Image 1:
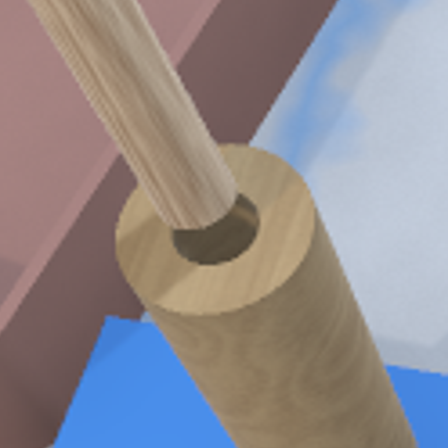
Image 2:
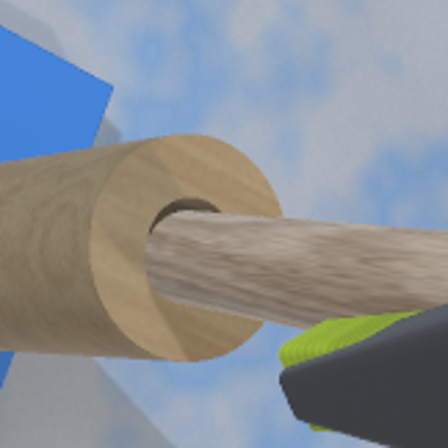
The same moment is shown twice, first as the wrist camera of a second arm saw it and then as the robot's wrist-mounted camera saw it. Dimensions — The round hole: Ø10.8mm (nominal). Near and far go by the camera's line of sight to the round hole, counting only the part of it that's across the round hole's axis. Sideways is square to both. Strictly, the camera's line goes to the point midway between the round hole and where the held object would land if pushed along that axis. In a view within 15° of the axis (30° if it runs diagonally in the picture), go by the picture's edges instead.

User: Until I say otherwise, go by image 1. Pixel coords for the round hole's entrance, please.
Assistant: x=215, y=227
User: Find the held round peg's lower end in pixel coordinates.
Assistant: x=197, y=198
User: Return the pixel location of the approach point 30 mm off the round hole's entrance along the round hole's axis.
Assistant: x=140, y=86
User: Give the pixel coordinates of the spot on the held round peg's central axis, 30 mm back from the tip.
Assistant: x=98, y=26
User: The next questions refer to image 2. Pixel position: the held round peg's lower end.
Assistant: x=187, y=257
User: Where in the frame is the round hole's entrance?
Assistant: x=191, y=248
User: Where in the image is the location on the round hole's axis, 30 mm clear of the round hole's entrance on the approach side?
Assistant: x=352, y=240
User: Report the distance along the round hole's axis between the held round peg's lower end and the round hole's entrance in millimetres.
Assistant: 3.4 mm
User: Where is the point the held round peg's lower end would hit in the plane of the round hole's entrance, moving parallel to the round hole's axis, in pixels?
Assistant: x=172, y=258
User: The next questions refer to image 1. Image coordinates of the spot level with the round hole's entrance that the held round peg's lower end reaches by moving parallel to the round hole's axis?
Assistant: x=205, y=212
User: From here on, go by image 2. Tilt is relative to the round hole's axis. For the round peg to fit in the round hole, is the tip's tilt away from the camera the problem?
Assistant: Yes
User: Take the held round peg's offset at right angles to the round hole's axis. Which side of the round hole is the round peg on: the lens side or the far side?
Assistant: the lens side
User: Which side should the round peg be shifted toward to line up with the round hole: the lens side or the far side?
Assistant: the far side
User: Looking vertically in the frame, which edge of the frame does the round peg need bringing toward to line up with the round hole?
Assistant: The top edge
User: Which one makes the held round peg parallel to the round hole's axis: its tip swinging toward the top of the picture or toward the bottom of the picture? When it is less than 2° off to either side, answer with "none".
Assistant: down
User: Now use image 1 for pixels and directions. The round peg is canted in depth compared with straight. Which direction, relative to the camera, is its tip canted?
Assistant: Toward the camera
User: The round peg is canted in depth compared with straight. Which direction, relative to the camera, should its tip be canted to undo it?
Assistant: Away from the camera
